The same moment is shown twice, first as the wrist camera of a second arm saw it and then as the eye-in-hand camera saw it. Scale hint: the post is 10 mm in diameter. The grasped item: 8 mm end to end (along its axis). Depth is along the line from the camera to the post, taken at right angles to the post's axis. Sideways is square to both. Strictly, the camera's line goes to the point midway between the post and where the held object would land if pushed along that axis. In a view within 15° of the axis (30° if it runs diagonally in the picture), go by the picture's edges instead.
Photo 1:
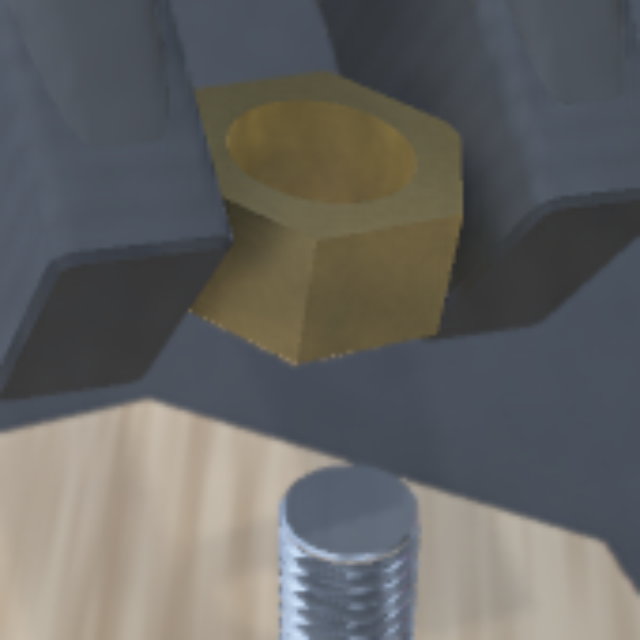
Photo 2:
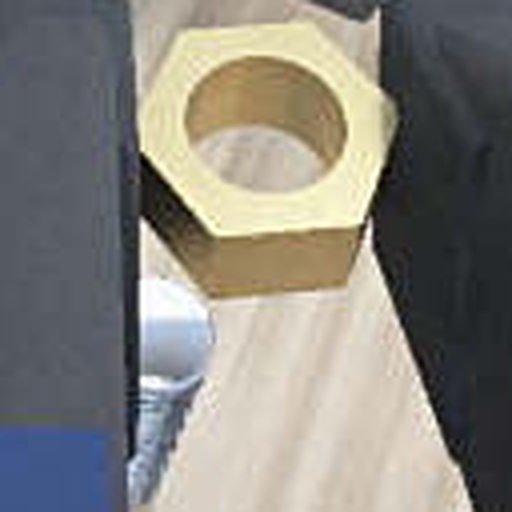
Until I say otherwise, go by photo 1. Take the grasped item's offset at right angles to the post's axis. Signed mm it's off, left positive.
3.3 mm

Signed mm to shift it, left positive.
-3.3 mm

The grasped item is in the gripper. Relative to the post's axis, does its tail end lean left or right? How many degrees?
7° right

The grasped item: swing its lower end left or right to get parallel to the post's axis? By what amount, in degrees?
7° right

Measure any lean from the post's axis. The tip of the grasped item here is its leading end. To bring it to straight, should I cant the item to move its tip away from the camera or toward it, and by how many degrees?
Tip away from the camera, 2°

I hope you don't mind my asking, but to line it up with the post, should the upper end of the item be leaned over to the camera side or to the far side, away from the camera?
Camera side

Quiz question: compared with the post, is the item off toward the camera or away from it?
Toward it

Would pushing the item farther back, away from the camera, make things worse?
No

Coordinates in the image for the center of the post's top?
(350, 508)

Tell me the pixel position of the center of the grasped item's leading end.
(302, 274)

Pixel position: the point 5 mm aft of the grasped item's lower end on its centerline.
(313, 203)

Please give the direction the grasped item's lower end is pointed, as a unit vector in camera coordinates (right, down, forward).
[-0.14, 0.72, 0.68]

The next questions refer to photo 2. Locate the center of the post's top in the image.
(157, 331)

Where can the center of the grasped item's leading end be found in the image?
(256, 190)

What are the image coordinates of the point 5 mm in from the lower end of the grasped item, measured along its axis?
(261, 151)

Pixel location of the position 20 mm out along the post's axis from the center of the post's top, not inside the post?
(201, 202)

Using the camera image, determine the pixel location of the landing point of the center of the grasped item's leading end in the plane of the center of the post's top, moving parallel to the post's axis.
(203, 326)

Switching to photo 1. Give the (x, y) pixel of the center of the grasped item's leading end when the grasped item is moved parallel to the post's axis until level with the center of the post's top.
(301, 529)
